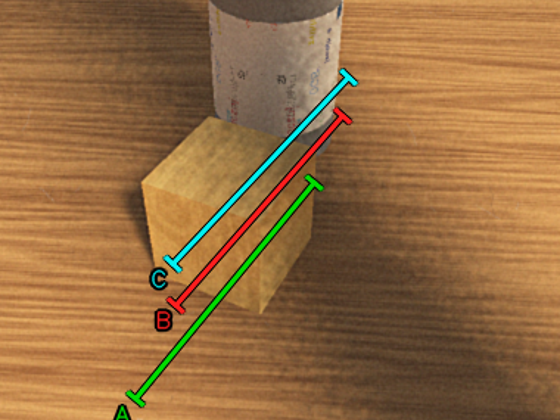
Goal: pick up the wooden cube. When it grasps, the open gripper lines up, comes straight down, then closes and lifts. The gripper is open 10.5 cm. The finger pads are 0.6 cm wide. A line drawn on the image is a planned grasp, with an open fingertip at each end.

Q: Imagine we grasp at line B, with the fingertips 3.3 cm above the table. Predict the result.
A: It's held firmly, and lifts cleanly.
